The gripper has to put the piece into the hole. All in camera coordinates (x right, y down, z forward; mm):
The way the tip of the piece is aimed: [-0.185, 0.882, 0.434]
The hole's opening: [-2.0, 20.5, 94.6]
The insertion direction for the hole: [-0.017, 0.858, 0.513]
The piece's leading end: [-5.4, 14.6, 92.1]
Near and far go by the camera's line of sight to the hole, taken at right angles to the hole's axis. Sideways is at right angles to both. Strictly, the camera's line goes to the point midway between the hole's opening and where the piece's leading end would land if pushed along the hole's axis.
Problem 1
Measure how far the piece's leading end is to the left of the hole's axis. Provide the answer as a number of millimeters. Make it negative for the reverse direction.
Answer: 3

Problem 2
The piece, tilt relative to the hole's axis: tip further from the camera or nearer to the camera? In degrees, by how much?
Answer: 4 degrees nearer

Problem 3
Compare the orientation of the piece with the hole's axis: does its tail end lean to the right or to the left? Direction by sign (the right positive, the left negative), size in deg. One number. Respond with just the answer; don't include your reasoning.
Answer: 10
